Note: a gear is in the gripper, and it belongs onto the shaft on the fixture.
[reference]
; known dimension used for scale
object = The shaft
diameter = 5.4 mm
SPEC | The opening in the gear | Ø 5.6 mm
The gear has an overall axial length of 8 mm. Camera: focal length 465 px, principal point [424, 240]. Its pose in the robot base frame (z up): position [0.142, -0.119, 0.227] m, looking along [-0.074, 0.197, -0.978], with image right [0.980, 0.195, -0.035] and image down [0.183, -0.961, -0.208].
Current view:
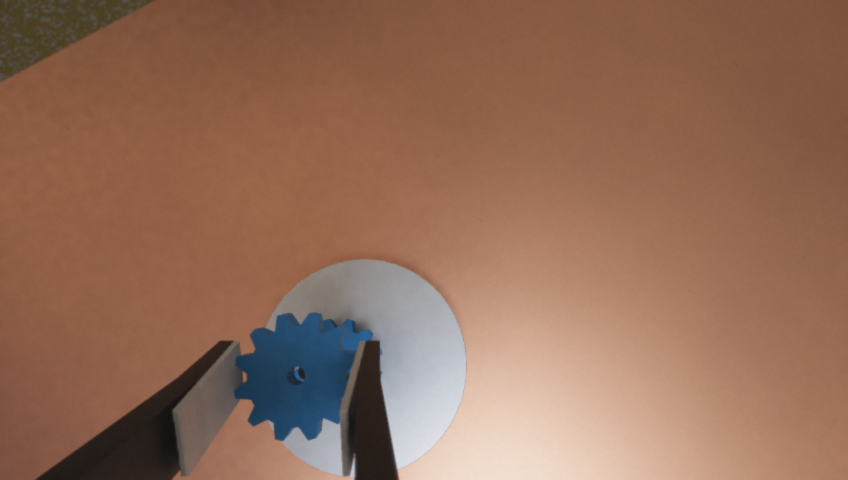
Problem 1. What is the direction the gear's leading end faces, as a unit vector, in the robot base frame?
[-0.06, 0.07, -1.00]
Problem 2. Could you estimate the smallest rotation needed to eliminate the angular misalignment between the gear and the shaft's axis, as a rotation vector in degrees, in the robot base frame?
[-4, -3, 0]
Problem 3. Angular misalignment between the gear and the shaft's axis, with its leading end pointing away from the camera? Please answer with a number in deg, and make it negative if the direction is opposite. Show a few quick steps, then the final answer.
If it were straight, the gear would be seen about 17° from end-on
It's seen about 16° from end-on
Its back end leans 17 - 16 = 1° closer to the camera, so its leading end points farther from the camera
Answer: +1
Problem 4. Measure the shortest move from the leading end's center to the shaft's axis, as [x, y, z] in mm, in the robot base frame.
[0.1, 0.0, 0.0]
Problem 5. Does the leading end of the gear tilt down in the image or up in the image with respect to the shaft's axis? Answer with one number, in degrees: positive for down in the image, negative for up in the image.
-5
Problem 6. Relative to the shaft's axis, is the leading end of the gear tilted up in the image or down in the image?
Up
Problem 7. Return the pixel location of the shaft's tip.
[305, 371]
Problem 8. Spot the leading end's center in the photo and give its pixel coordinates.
[302, 372]
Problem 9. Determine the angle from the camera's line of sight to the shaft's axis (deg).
16 degrees
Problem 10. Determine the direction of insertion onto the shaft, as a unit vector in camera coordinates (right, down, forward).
[0.03, 0.21, 0.98]
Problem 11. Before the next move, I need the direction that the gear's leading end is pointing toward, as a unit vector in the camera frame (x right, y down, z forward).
[-0.01, 0.13, 0.99]
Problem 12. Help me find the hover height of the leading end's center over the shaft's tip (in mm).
3.7 mm
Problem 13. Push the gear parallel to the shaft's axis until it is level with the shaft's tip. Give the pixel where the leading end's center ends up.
[305, 371]
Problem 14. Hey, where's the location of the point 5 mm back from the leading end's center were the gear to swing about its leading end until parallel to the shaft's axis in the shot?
[298, 373]
